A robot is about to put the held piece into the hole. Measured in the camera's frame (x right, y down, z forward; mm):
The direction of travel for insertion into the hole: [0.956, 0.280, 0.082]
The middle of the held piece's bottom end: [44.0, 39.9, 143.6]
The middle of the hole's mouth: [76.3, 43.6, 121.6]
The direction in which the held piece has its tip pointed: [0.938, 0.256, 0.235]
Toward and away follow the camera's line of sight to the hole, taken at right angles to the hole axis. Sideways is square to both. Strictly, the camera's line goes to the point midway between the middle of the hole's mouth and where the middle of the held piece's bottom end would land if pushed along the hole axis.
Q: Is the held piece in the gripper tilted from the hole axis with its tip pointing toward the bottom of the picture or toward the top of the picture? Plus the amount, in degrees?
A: up, 3°

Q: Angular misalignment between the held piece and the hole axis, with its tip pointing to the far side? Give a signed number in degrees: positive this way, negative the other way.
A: 9

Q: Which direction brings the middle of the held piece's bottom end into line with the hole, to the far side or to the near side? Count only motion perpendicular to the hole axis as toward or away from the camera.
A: near side
